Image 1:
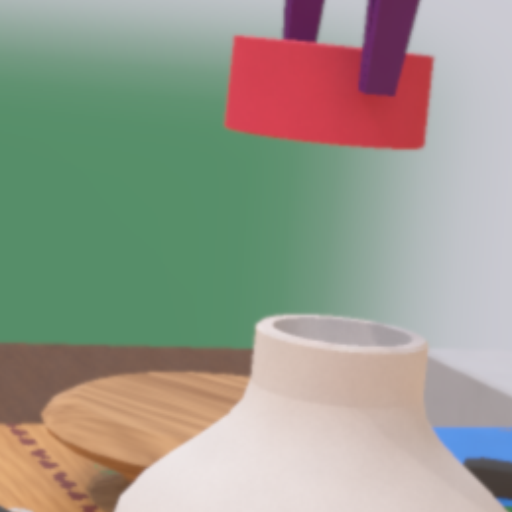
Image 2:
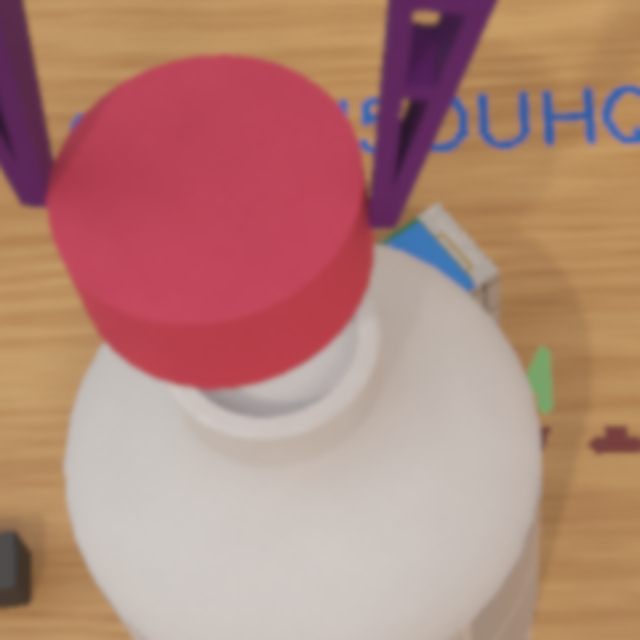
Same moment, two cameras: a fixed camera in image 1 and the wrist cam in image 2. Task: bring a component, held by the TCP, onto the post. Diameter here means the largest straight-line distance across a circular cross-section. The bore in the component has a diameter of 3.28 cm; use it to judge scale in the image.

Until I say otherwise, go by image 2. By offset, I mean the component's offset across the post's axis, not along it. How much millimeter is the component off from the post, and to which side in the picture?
2 mm to the left
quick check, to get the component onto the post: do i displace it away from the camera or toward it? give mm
away from the camera, 7 mm
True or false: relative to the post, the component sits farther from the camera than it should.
False
